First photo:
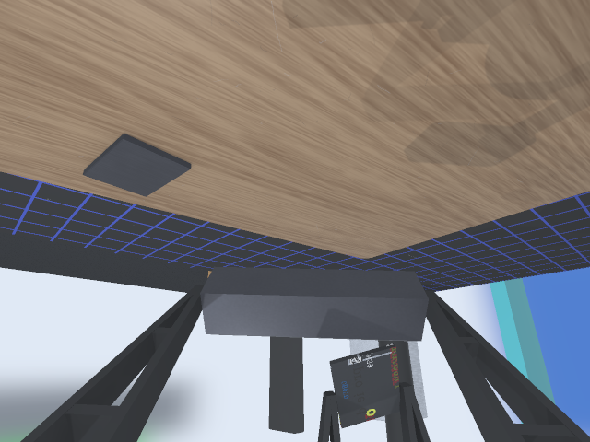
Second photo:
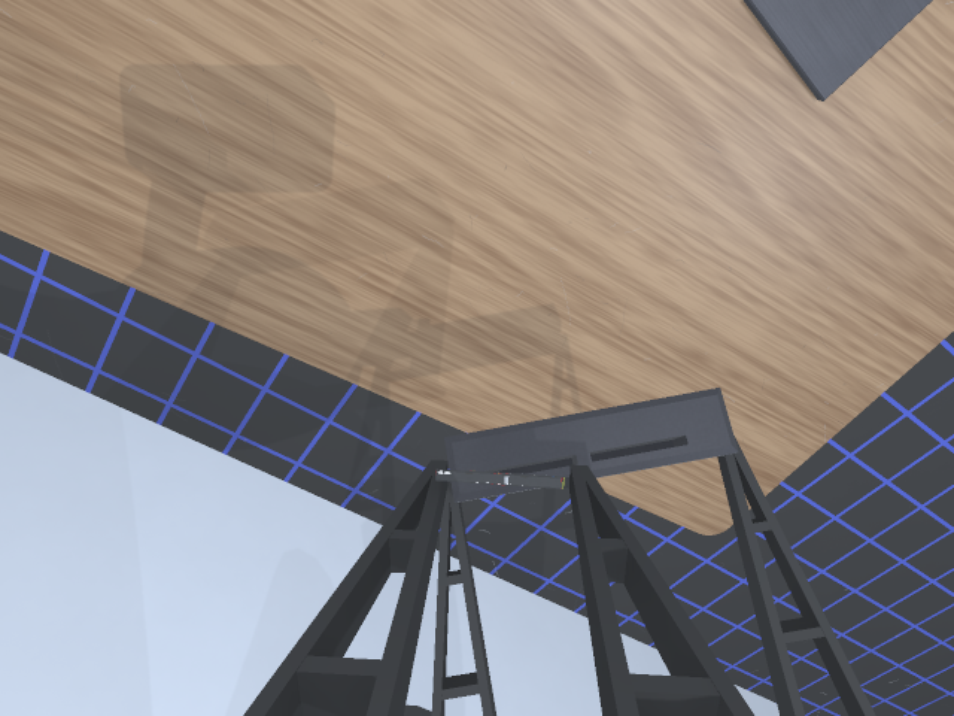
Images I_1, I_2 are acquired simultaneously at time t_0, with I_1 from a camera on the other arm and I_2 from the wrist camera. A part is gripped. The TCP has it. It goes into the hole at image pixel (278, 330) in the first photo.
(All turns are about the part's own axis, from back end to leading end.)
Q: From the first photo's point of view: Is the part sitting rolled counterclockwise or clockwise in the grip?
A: counterclockwise
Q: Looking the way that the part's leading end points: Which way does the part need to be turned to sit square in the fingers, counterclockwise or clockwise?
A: counterclockwise
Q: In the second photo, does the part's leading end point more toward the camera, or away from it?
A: away
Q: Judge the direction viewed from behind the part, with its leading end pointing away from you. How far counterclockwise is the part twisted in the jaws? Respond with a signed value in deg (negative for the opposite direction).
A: -2
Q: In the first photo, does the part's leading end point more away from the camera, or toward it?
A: toward
